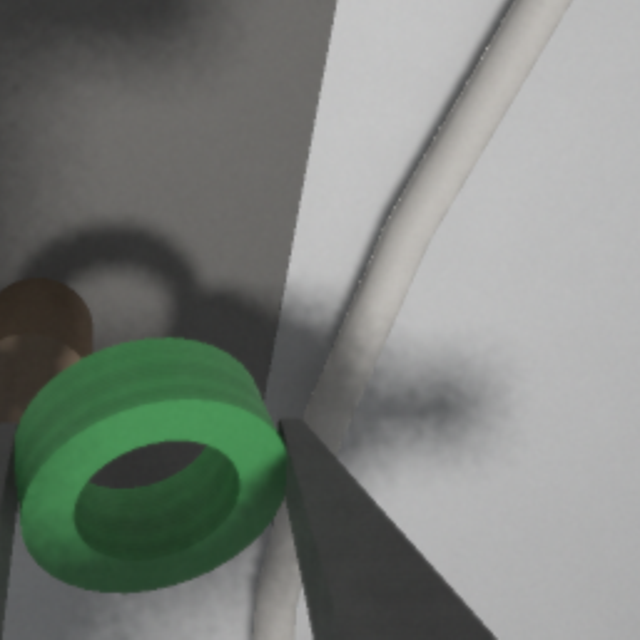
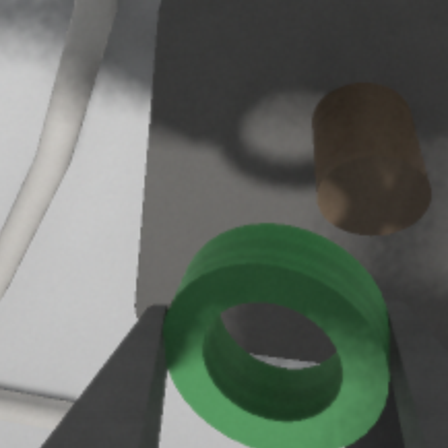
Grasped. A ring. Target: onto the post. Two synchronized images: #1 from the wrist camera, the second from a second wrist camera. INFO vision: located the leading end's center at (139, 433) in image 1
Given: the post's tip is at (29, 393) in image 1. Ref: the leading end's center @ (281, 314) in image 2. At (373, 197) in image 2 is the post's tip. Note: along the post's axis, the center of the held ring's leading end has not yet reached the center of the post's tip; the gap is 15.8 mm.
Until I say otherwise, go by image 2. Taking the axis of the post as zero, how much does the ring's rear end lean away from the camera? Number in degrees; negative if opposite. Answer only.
-16

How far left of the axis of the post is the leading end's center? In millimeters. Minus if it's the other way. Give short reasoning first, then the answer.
Leading end at (281, 314), post at (373, 197)
Gap along the axis ≈ 15.8 mm
Pushed straight on, it lands at (281, 218)
Its miss has a component of 93.8 px left
Scale that way ≈ 6.68 px/mm
Offset = 93.8 / 6.68 = 14.0 mm
Answer: 14.0

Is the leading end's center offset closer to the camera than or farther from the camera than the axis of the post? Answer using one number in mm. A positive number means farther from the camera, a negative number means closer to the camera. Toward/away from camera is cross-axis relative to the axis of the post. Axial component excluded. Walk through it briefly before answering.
Image 2: leading end at (281, 314), post at (373, 197)
Image 1: leading end at (139, 433), post at (29, 393)
Let g be the gap along the axis, d the offset away from image 2's camera, and s the offset to the right in image 2
s ≈ -14.0 mm
In image 2 it looks 13.3 mm out along the axis: 0.75 g + 0.66 d + 0.06 s = 13.3
In image 1 it looks 2.5 mm out along the axis: 0.54 g - 0.82 d + 0.22 s = 2.5
Solving: g = 15.7 mm, d = 3.6 mm
Answer: 3.6

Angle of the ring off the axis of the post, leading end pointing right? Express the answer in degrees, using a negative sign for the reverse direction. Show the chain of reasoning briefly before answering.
Leading end at (281, 314)
10 mm back along its center line: (268, 374)
If it were straight, that would be at (282, 392)
The difference has a component of 11.8 px left
At about 8.39 px/mm, that's 11.8 / 8.39 = 1.4 mm
Its rear end leans asin(1.4 / 10) = 8° that way, so its leading end points right
Answer: 8

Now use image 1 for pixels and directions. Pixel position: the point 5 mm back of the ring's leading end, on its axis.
(150, 473)

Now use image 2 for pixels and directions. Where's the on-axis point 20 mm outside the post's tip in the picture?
(394, 325)

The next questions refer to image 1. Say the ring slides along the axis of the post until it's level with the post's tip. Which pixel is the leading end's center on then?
(132, 356)

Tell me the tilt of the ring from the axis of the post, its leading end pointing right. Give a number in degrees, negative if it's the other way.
-10

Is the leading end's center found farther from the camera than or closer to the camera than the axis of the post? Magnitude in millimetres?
Closer, 5.6 mm
